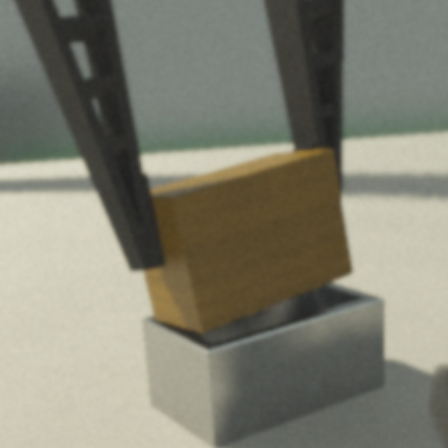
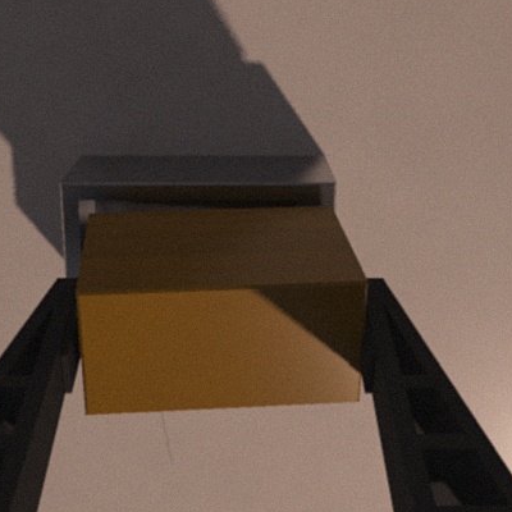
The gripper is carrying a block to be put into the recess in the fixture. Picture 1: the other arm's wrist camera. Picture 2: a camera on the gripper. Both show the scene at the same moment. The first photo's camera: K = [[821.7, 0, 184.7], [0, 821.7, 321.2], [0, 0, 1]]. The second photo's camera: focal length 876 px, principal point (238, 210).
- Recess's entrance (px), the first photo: (263, 307)
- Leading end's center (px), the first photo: (254, 297)
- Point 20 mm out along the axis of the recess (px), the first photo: (259, 229)
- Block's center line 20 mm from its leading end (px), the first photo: (238, 217)
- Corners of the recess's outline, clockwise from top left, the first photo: (160, 318), (305, 278), (364, 298), (212, 343)
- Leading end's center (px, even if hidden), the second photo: (212, 263)
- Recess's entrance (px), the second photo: (199, 258)
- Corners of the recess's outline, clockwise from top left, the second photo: (78, 200), (318, 200), (315, 314), (84, 314)
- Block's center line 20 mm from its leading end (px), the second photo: (219, 316)
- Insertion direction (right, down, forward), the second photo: [0.00, -0.28, 0.96]
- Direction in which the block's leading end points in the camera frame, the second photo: [-0.09, -0.39, 0.92]
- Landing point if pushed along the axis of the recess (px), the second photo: (212, 257)
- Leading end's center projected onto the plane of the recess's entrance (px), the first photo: (255, 310)
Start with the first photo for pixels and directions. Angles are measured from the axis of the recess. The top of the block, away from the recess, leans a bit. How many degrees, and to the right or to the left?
8° to the left
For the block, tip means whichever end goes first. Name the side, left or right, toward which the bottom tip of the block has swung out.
right
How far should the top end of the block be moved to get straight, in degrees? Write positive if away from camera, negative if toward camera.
-3°
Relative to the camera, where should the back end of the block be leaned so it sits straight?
Toward the camera
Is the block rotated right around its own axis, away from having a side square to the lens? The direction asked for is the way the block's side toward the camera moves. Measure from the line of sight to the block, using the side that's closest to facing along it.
Yes
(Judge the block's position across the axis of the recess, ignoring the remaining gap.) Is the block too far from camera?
No
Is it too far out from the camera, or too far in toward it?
Too far in toward the camera, 1.7 mm.
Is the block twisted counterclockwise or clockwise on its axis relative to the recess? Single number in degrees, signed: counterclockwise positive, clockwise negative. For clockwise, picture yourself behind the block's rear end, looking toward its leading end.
0
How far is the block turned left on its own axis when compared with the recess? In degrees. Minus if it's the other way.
0
